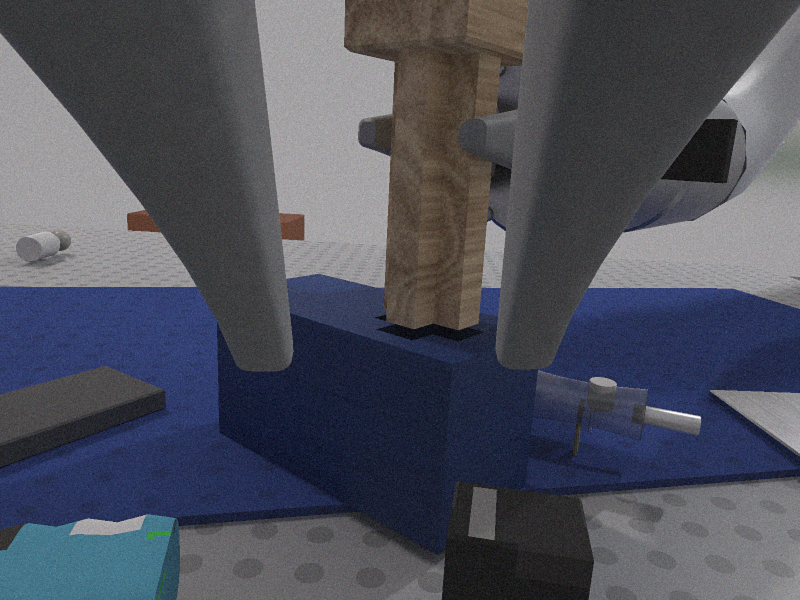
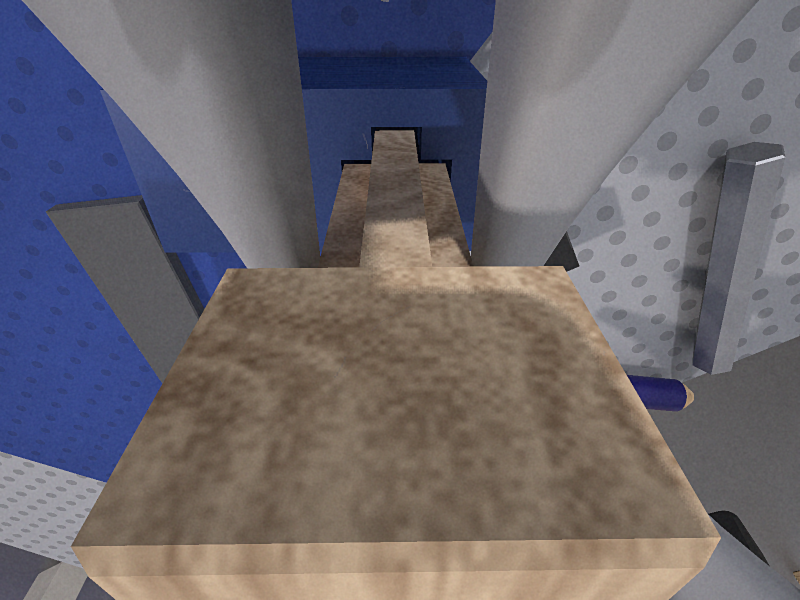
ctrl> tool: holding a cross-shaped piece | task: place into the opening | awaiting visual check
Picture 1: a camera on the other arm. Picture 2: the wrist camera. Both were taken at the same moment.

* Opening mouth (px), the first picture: (427, 324)
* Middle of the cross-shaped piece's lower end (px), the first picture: (429, 316)
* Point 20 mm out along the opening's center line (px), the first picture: (433, 244)
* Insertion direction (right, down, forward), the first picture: [-0.05, 0.97, 0.24]
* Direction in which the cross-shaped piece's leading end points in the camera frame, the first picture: [-0.05, 0.97, 0.24]
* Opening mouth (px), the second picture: (396, 183)
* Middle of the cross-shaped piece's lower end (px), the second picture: (394, 181)
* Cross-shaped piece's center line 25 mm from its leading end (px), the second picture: (395, 233)
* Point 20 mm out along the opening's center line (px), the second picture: (397, 221)
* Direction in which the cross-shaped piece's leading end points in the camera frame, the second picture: [-0.01, -0.61, 0.79]
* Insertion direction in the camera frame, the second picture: [-0.01, -0.61, 0.79]
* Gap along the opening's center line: 0.2 cm
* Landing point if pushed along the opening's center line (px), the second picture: (394, 178)
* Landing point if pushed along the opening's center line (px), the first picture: (429, 323)
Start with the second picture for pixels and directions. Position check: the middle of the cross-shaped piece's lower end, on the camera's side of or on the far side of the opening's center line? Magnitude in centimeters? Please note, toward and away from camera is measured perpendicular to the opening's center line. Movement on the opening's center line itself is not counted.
0.1 cm to the camera's side
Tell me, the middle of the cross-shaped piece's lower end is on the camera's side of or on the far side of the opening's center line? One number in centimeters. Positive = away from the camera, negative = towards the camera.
-0.1
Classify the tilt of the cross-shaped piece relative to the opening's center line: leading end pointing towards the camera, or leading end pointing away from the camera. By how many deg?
0°
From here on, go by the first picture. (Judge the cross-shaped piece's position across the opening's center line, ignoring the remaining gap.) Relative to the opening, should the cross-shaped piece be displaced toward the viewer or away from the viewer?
Toward the viewer
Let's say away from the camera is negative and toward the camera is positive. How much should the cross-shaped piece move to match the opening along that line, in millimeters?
+1 mm
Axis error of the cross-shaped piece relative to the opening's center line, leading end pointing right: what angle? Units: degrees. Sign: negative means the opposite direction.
0
